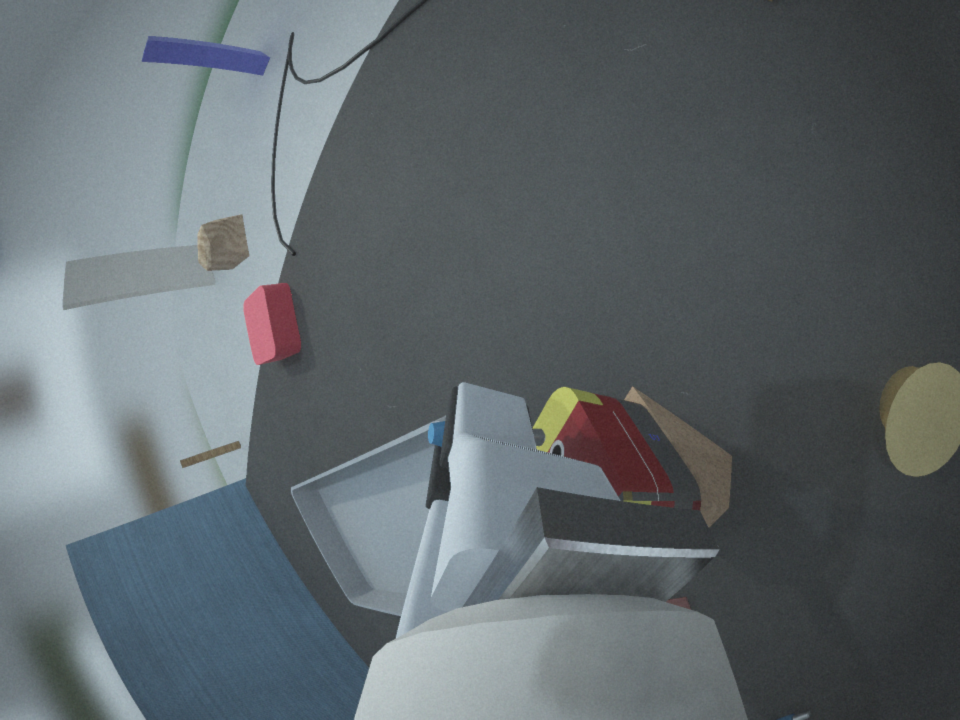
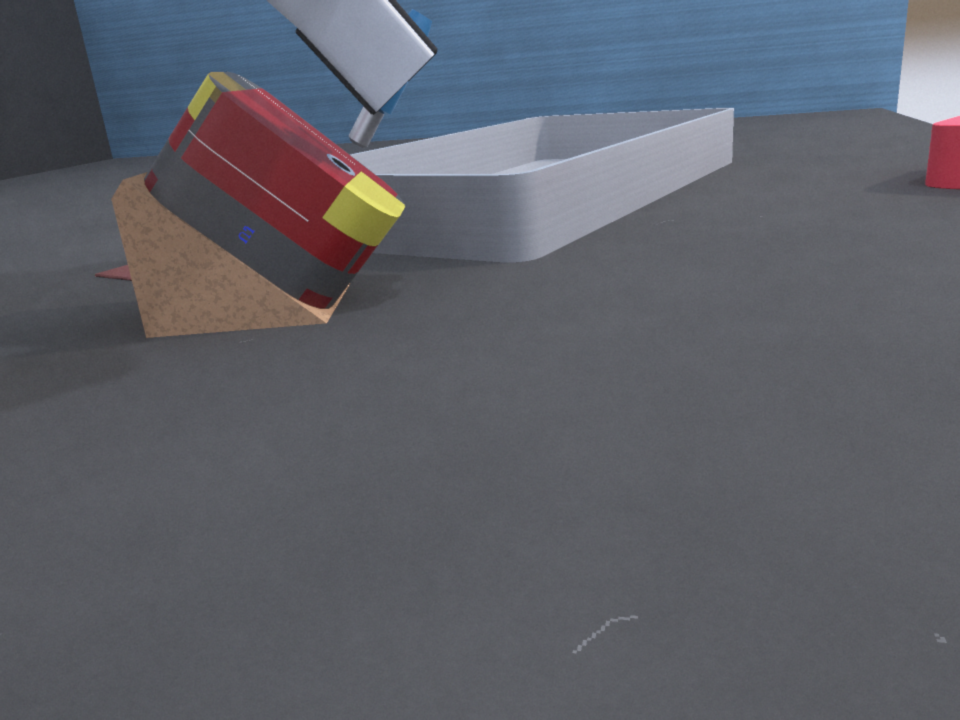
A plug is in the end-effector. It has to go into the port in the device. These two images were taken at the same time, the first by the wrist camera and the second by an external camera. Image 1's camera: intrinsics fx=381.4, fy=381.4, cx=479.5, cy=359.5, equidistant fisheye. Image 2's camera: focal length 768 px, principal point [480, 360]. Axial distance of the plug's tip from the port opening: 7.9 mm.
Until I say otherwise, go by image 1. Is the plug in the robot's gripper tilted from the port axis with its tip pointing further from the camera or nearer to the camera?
Further
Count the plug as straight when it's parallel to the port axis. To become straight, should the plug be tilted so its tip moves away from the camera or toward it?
It should be tilted so its tip moves toward the camera.
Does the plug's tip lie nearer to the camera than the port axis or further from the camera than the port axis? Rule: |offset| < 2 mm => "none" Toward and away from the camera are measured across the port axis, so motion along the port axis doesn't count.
Nearer
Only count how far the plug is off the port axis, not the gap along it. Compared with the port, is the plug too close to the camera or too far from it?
Too close
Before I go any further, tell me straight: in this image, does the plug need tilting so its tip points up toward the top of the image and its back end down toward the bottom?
No
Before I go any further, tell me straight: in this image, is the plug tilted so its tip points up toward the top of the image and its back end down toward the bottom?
Yes
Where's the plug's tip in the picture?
[542, 437]
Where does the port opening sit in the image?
[556, 453]
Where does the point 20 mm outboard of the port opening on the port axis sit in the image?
[500, 446]
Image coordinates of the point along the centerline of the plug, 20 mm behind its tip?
[483, 435]
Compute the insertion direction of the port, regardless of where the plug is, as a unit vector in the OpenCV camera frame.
[0.93, 0.22, 0.29]
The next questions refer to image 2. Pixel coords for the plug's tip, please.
[356, 144]
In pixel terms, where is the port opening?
[341, 164]
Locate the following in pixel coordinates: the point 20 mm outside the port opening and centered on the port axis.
[384, 103]
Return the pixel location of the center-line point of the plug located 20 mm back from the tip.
[392, 73]
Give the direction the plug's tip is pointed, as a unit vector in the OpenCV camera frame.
[-0.50, 0.82, 0.28]
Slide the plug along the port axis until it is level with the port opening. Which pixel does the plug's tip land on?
[339, 168]
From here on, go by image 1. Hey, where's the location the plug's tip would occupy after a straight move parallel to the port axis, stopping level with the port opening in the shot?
[563, 440]
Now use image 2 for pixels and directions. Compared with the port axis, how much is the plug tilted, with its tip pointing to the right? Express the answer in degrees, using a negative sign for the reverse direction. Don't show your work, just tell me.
7.8
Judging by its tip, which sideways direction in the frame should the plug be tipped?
Left
